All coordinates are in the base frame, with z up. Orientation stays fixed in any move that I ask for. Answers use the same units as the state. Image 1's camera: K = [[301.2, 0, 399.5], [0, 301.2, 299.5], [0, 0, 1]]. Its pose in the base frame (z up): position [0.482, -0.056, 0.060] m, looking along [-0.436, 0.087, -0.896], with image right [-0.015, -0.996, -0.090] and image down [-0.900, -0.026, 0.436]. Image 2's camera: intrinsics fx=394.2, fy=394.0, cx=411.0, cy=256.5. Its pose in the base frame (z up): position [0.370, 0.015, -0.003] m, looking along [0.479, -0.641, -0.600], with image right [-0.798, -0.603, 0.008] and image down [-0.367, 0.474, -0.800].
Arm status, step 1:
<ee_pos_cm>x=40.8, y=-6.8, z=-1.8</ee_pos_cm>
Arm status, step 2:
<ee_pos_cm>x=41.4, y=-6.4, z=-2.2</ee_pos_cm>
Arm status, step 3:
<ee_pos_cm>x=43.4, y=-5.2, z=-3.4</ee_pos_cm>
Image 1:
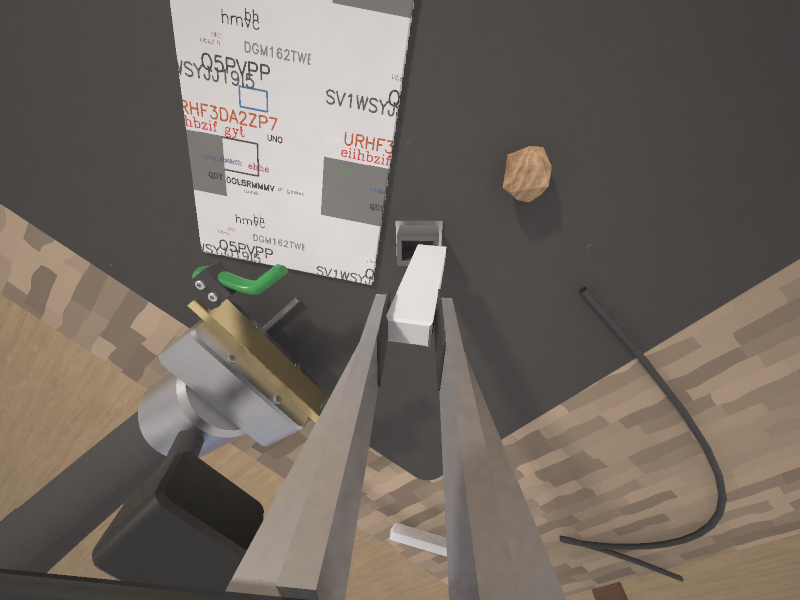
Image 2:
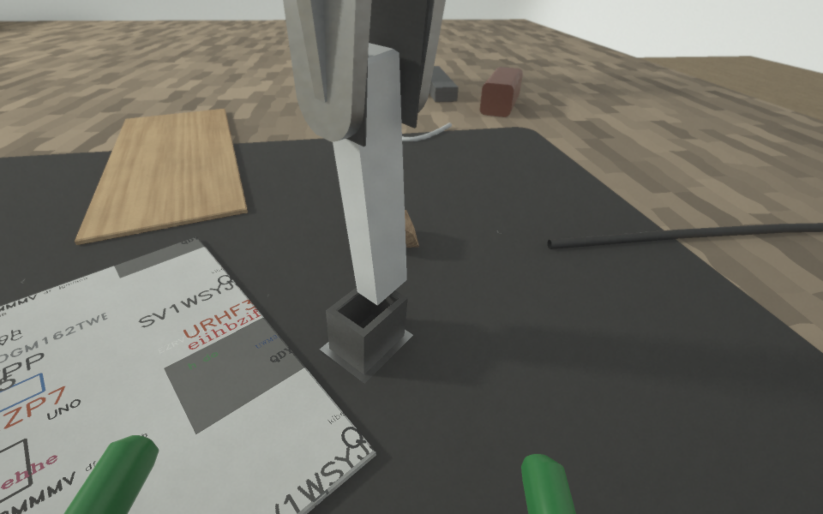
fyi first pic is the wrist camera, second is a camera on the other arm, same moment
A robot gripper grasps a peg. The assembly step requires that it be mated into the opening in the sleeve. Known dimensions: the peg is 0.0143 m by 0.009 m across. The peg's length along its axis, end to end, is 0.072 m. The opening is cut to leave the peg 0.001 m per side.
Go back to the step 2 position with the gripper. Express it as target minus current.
x=-2.0, y=-1.2, z=1.2

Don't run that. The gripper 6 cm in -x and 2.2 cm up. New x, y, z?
x=37.4, y=-5.2, z=-1.2

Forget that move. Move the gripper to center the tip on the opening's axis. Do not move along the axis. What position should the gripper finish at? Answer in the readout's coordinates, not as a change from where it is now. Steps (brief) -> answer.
Now at x=43.4, y=-5.2, z=-3.4
Move by x=0.0, y=0.7, z=0.0
x: 43.4 + 0.0 = 43.4
y: -5.2 + 0.7 = -4.5
z: -3.4 + 0.0 = -3.4
Answer: x=43.4, y=-4.5, z=-3.4
